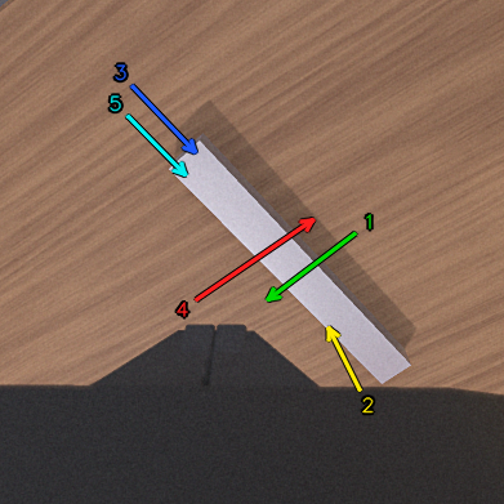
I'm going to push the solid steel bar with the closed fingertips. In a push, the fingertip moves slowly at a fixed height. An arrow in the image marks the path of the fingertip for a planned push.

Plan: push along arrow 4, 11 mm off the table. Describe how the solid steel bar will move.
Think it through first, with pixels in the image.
The push goes from (196, 299) to (312, 220).
In the image, it goes mostly right.
The center of mass is at (299, 268).
The push's line passes above the center of mass.
Pushing right, above the center of mass, turns it clockwise.
Answer: It slides, and turns clockwise by about 30° (seen from above).
